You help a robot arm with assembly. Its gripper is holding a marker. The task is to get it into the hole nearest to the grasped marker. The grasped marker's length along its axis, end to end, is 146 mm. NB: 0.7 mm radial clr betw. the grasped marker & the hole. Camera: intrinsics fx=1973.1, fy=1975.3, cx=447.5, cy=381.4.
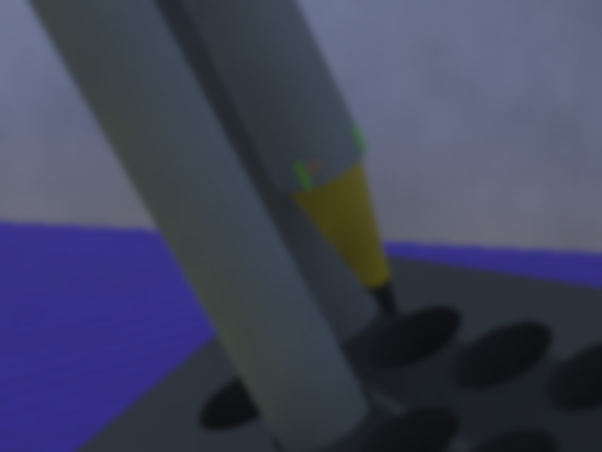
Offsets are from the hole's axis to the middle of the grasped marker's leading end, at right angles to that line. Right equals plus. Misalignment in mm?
-1.1 mm
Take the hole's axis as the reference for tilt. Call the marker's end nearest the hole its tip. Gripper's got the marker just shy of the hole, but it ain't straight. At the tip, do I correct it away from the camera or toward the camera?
Away
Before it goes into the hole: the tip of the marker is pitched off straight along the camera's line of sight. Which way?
Toward the lens
